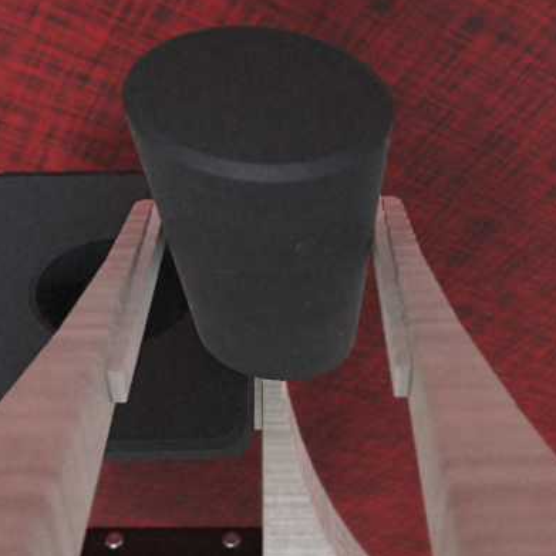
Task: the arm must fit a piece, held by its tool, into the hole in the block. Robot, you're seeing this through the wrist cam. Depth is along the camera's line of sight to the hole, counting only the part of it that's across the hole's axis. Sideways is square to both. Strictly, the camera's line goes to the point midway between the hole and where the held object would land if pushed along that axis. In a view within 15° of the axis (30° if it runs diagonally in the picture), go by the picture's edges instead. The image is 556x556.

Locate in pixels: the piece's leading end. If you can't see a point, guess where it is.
(276, 330)
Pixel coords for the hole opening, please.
(114, 288)
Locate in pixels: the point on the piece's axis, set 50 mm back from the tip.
(265, 195)
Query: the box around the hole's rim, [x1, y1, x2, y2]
[34, 236, 193, 342]
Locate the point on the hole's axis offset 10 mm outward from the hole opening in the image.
(101, 273)
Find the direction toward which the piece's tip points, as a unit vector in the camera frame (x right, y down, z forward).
[-0.02, 0.41, 0.91]
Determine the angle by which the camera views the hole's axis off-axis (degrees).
19.4°
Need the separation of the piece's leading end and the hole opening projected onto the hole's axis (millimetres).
1.2 mm
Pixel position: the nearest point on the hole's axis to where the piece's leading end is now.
(112, 286)
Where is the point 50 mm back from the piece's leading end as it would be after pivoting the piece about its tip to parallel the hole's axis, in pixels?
(262, 241)
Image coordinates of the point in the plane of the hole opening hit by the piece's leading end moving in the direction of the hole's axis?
(276, 331)
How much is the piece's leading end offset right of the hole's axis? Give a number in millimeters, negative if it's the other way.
21.9
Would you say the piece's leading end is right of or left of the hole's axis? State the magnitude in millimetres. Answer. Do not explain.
right, 21.9 mm
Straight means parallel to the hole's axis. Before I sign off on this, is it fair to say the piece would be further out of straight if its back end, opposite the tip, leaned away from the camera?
Yes
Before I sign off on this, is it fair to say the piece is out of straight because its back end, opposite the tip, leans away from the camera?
Yes
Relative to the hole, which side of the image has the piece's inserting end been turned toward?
Left
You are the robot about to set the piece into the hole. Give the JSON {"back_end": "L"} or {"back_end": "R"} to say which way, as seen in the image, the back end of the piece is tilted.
{"back_end": "R"}
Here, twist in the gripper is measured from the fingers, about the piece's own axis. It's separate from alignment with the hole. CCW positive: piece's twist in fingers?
-9.3°
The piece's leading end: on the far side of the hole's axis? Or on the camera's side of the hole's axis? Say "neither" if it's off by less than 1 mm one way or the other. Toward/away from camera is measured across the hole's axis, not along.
camera's side
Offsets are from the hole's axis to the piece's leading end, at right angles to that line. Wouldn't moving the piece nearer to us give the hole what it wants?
No
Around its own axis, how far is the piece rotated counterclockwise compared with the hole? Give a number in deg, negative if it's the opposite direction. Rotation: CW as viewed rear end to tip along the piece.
-9.3
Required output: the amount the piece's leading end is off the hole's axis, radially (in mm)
30.1 mm
